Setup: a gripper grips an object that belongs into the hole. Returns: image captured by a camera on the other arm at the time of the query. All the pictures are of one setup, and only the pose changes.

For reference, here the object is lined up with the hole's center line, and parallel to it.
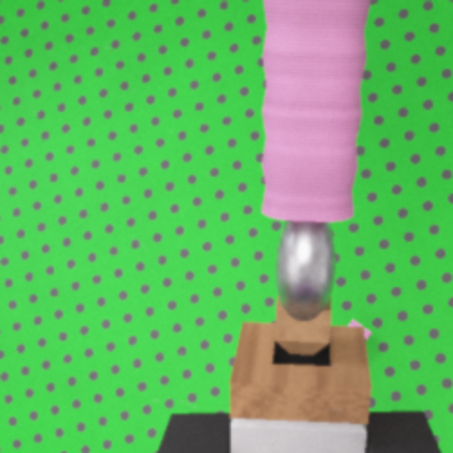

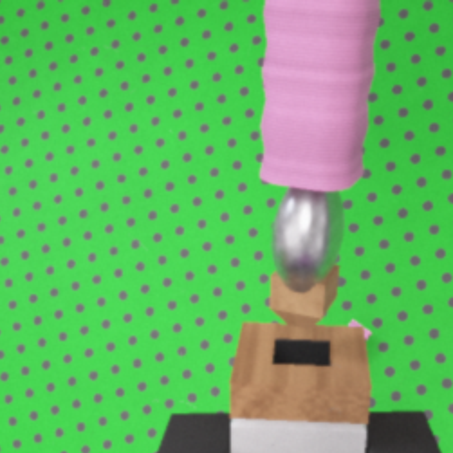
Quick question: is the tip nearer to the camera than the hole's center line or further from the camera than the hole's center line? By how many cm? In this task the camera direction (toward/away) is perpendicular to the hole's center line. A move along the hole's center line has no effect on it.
0.02 cm further
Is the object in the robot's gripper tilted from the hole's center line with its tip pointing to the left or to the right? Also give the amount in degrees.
1 deg left
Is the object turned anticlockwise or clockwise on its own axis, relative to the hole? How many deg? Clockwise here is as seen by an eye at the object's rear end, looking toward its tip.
16 deg clockwise
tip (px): x=302, y=322
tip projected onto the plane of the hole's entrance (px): x=301, y=351
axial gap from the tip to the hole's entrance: 0.50 cm

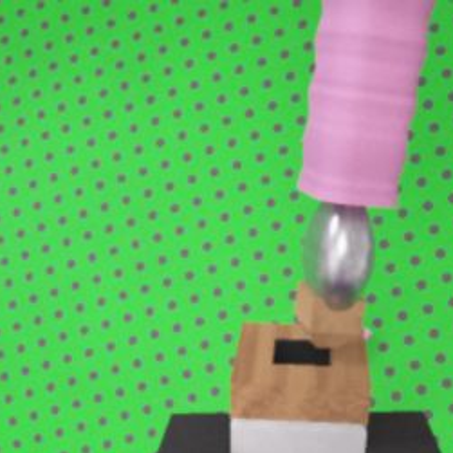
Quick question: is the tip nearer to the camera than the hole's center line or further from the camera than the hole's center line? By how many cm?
0.06 cm nearer
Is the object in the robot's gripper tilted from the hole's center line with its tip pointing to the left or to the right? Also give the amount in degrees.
5 deg left
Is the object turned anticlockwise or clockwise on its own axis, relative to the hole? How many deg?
18 deg anticlockwise
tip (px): x=323, y=343
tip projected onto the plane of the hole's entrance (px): x=322, y=354
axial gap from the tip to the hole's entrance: 0.20 cm

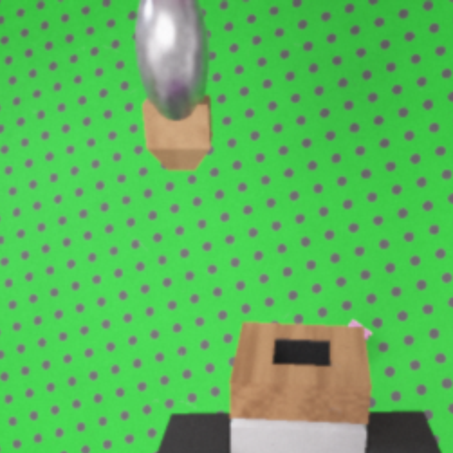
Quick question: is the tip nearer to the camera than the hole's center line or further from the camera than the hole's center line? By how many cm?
0.18 cm further
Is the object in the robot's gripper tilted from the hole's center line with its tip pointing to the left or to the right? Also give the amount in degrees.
1 deg right
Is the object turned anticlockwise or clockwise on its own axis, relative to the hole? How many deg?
5 deg anticlockwise
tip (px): x=183, y=167
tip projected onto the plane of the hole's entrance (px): x=193, y=346
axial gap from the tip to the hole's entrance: 2.73 cm

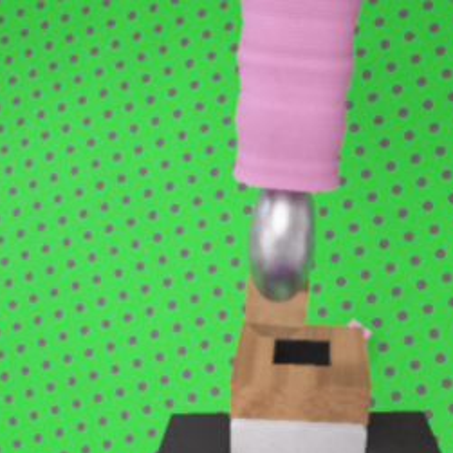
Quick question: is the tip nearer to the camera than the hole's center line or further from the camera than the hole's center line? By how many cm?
0.89 cm nearer
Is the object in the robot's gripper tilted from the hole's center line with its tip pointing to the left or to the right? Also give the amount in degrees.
3 deg left
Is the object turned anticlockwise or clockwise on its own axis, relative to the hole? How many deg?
1 deg anticlockwise
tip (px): x=274, y=331
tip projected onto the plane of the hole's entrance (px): x=273, y=378
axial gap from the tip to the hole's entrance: 0.75 cm

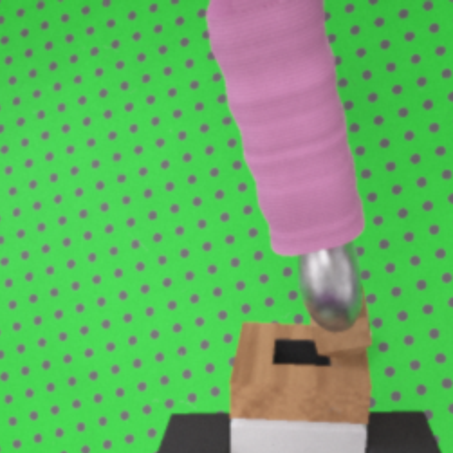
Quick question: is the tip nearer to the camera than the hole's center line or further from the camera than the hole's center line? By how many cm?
0.00 cm
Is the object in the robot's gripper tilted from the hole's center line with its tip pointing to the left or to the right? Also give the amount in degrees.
15 deg right
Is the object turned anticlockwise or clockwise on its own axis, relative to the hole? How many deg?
0 deg
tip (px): x=347, y=348
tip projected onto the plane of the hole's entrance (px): x=347, y=354
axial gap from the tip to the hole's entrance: 0.10 cm

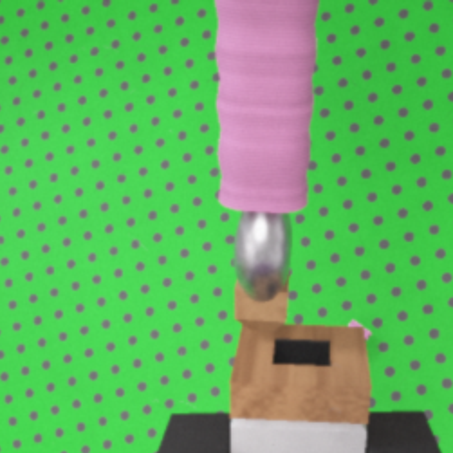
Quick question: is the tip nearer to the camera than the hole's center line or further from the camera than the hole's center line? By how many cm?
0.70 cm further
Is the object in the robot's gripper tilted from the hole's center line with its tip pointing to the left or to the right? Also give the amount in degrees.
1 deg left
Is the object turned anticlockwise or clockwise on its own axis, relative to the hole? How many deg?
0 deg
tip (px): x=262, y=325
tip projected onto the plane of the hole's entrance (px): x=261, y=331
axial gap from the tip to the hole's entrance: 0.12 cm

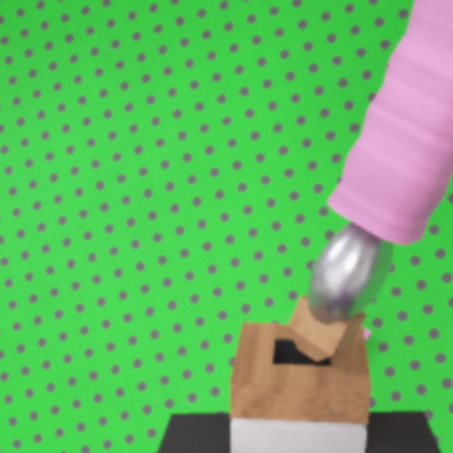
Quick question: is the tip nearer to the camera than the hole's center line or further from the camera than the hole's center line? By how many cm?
0.20 cm nearer
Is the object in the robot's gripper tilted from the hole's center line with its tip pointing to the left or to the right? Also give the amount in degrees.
21 deg left
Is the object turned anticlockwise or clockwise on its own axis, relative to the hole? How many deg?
27 deg clockwise
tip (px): x=312, y=352
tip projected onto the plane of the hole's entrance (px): x=311, y=358
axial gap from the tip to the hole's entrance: 0.10 cm
